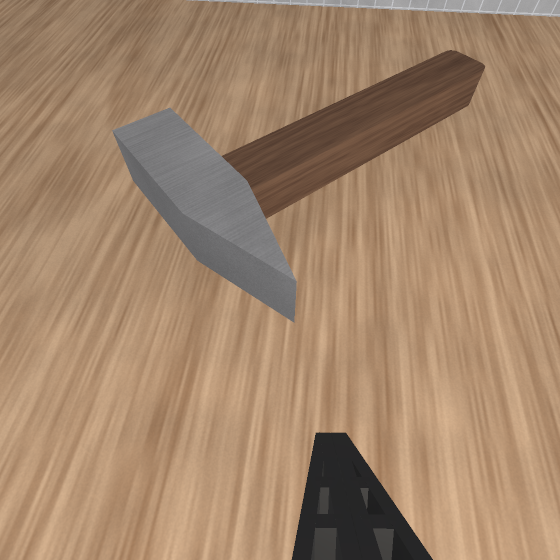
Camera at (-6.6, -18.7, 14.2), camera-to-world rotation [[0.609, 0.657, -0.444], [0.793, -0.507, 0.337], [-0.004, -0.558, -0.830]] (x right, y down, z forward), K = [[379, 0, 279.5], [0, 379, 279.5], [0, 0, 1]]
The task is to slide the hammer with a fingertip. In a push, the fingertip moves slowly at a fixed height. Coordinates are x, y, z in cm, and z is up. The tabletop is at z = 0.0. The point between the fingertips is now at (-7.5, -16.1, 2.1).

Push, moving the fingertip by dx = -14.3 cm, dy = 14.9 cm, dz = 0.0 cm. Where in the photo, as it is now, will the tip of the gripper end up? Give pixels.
(356, 77)

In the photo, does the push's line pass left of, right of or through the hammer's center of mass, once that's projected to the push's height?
Right of it

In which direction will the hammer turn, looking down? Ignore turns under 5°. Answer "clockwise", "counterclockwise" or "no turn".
counterclockwise

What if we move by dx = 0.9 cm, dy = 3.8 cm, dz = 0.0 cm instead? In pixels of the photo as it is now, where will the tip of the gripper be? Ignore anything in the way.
(436, 386)
